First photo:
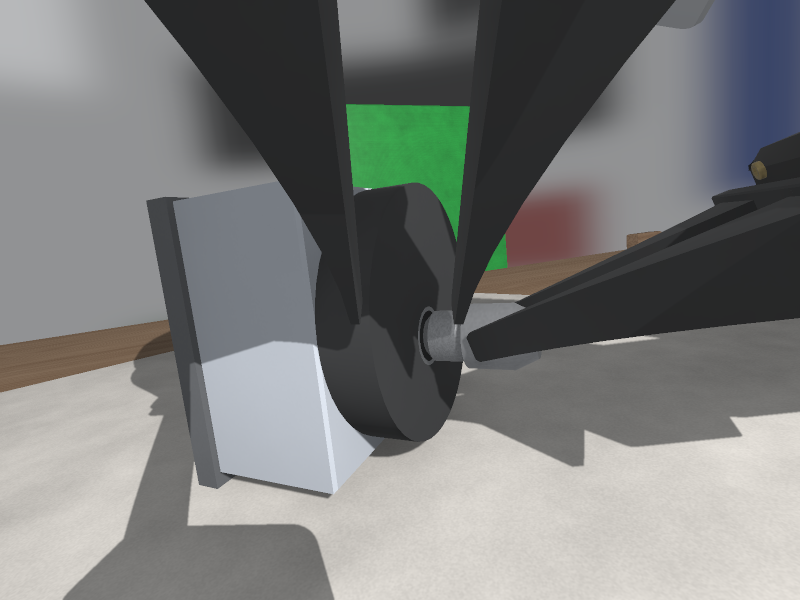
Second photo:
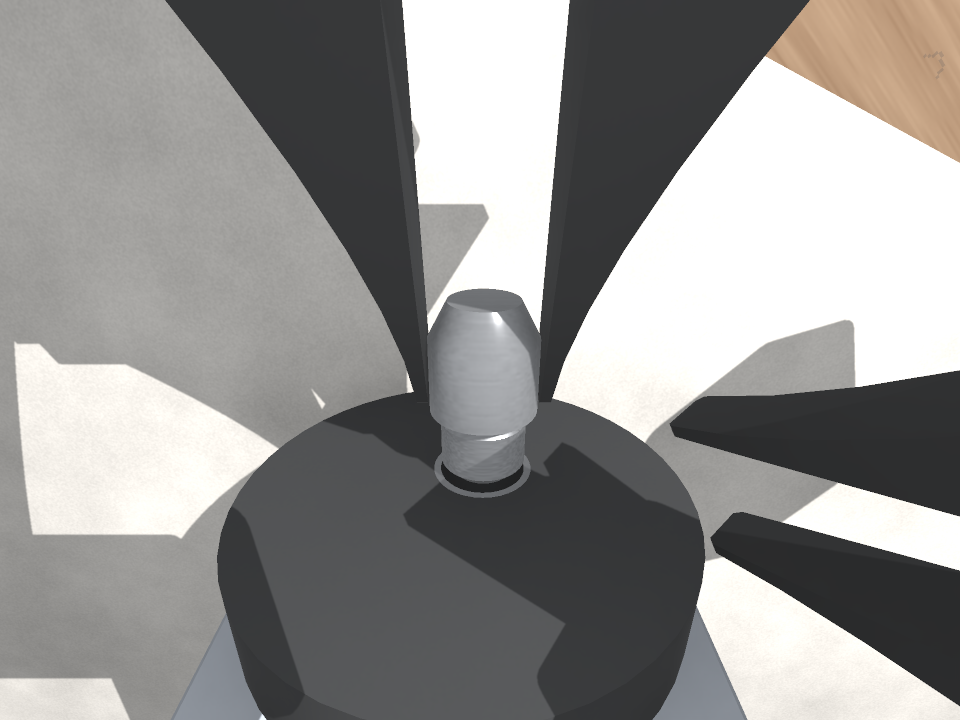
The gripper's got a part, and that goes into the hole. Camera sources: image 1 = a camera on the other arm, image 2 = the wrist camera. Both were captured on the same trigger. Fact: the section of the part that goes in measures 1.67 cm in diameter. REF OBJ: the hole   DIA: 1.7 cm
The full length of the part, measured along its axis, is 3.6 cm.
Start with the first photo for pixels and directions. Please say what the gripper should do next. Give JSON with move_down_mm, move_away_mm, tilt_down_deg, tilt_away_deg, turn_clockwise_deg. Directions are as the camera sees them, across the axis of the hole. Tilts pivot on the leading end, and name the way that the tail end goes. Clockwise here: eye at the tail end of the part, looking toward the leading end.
{"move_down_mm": 0.0, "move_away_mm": 0.1, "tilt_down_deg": 0, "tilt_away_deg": 0, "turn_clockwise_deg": 0}
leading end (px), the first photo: (429, 335)
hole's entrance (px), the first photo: (429, 335)
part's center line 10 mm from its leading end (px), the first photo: (458, 335)
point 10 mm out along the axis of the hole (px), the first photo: (457, 335)
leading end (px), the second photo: (482, 465)
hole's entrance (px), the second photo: (482, 466)
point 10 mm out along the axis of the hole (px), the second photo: (482, 424)
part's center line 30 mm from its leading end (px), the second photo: (484, 329)
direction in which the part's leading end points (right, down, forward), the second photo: [-0.01, 0.91, 0.42]
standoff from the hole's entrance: 0.0002 m
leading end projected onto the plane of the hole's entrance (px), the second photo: (482, 466)
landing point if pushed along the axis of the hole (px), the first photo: (429, 335)
